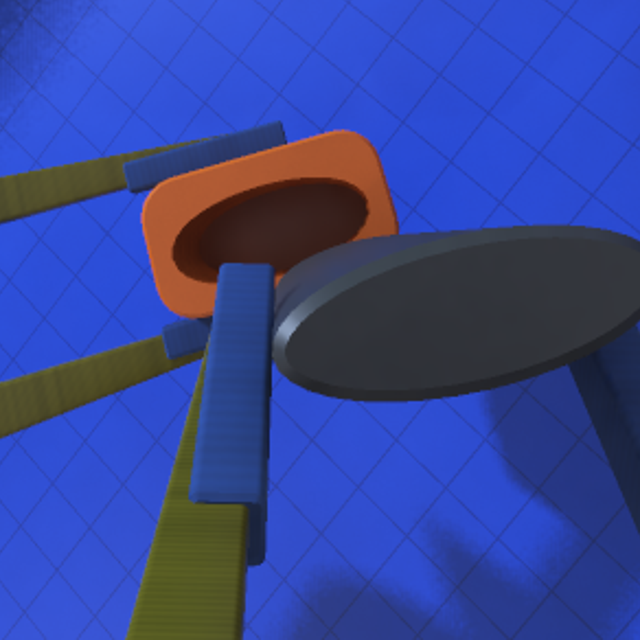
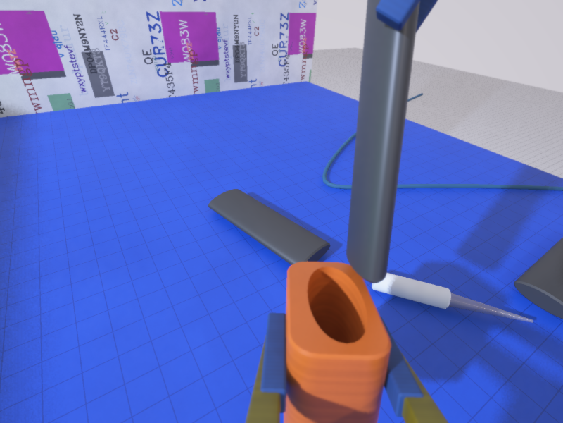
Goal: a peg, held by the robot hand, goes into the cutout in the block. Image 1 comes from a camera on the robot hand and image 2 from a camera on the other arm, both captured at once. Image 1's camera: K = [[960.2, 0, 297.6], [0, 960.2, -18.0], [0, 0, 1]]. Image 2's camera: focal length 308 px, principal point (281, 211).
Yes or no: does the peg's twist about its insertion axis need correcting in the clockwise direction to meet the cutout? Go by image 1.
No
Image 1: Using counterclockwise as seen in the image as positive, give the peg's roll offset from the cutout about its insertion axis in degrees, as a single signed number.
-4
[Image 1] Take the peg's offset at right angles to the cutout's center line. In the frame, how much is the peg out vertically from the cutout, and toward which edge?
8.7 mm, toward the bottom edge
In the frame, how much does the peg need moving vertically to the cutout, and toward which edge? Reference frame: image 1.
8.7 mm, toward the top edge
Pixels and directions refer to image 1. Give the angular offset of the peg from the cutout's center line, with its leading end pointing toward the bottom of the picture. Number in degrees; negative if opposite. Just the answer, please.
1
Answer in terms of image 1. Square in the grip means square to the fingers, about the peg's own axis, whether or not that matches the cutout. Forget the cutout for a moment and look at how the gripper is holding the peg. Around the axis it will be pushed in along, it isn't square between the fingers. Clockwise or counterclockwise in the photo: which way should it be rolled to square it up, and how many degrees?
clockwise, 14 degrees
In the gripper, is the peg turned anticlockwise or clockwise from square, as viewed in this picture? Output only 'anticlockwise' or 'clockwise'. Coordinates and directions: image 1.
anticlockwise
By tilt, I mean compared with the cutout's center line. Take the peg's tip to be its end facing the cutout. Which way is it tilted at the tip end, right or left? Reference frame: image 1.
left
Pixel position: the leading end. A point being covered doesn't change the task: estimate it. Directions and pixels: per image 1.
(366, 274)
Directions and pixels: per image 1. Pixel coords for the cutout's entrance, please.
(270, 230)
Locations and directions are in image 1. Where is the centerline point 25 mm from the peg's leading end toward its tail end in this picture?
(378, 278)
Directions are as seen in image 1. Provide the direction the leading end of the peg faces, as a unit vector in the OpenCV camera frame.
[-0.02, 0.26, 0.96]
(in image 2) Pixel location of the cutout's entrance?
(335, 297)
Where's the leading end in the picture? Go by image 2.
(364, 262)
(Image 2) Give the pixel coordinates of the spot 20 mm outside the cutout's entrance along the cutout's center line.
(340, 246)
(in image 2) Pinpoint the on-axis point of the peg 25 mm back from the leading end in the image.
(370, 201)
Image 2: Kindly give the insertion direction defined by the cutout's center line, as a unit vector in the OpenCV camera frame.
[-0.03, 0.94, 0.33]
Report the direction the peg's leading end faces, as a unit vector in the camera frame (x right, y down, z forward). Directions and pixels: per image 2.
[-0.03, 0.97, 0.25]
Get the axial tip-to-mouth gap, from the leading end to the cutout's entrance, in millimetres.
5.3
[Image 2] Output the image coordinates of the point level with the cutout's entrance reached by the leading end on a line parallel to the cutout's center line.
(363, 273)
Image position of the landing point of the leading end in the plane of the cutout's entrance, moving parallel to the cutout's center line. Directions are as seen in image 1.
(366, 272)
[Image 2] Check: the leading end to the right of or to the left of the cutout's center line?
right
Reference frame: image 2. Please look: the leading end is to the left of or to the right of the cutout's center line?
right
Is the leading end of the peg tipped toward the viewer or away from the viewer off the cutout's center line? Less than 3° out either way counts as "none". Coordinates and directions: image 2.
toward
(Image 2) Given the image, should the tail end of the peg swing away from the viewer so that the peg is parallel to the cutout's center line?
no
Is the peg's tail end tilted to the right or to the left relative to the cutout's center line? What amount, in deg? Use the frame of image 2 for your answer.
1° left
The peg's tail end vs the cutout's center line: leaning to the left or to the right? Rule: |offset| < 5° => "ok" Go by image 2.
ok
